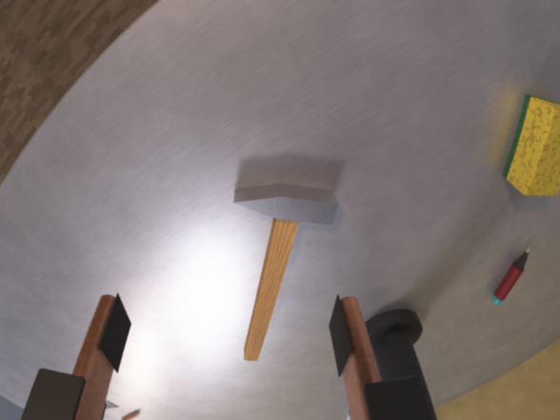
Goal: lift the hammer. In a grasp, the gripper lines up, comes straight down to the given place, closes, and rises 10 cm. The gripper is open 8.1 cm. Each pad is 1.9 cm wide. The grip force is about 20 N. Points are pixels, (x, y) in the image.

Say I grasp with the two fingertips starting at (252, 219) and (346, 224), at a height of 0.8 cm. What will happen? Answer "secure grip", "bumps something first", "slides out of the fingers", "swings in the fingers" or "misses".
secure grip
